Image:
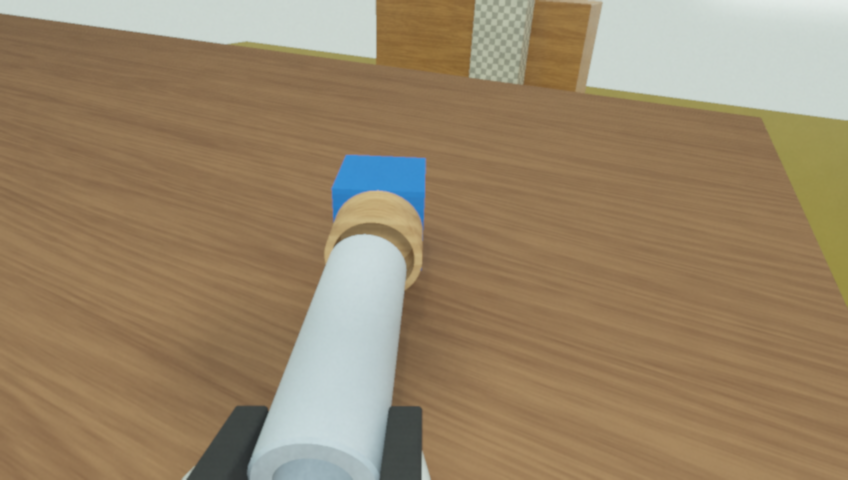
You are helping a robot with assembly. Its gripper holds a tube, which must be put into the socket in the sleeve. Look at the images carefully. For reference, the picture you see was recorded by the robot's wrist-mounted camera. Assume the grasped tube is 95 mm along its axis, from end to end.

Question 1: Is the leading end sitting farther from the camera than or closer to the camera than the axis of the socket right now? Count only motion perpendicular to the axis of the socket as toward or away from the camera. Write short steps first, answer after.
Leading end at [367, 269], socket at [373, 259]
Gap along the axis ≈ 7.1 mm
Pushed straight in, it lands at [368, 260]
Its miss has a component of 1.8 px farther from the camera
Scale that way ≈ 2.03 px/mm
Offset = 1.8 / 2.03 = 0.9 mm
So: Farther
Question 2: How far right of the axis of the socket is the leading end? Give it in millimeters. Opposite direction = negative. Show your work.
Leading end at [367, 269], socket at [373, 259]
Gap along the axis ≈ 7.1 mm
Pushed straight in, it lands at [368, 260]
Its miss has a component of 4.2 px left
Scale that way ≈ 2.41 px/mm
Offset = 4.2 / 2.41 = 1.7 mm
So: -1.7
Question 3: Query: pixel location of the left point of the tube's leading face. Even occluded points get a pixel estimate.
[328, 261]
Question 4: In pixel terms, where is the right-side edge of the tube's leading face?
[405, 276]
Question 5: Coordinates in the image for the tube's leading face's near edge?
[373, 235]
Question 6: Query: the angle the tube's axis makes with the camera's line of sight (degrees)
33 degrees
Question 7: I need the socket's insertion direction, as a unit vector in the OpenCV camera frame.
[0.01, -0.49, 0.87]
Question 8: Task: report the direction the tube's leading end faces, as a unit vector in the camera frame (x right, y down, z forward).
[0.03, -0.48, 0.87]
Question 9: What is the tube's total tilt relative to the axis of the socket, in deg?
1 degree
